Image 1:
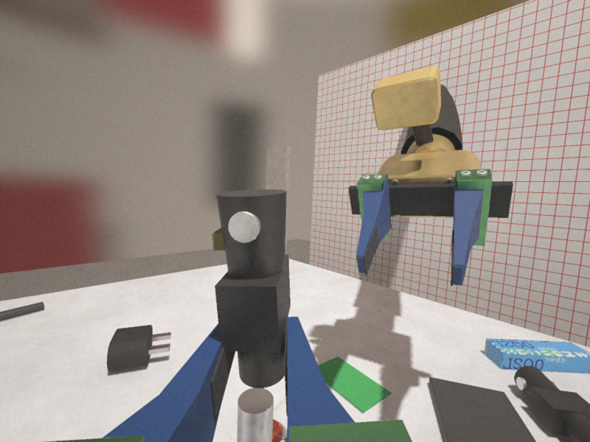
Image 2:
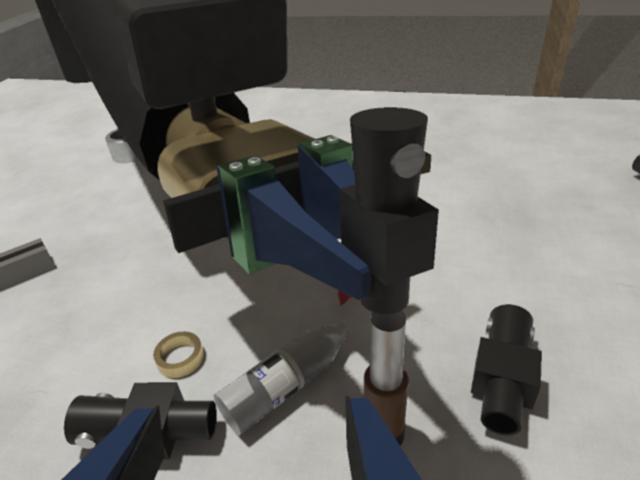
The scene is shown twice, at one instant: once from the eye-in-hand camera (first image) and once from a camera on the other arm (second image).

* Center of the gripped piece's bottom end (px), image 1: x=263, y=370
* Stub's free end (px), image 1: x=255, y=399
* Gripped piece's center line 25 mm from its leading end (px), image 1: x=259, y=307
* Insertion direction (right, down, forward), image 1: [-0.04, 0.99, 0.10]
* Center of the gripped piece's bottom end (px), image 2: x=384, y=298
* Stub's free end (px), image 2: x=388, y=318
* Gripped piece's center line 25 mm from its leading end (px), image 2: x=385, y=238
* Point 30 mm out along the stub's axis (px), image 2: x=390, y=256
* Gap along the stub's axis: 11.6 mm
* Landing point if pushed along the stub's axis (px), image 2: x=383, y=321
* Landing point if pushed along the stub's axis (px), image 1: x=262, y=399
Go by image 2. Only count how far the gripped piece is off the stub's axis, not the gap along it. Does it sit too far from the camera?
No.
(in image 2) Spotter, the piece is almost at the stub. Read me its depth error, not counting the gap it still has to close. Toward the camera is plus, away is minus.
+1.6 mm
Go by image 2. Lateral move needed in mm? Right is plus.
1.7 mm
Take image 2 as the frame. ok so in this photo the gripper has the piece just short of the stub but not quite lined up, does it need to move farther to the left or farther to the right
farther to the right
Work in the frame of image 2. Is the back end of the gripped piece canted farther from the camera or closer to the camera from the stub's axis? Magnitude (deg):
7.1 degrees farther
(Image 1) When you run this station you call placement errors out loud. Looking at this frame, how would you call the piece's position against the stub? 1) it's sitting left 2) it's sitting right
2
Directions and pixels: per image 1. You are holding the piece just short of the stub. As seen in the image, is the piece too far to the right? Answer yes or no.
Yes
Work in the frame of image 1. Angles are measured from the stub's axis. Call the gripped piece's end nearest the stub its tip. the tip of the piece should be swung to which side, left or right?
left
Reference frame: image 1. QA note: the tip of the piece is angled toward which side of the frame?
Right
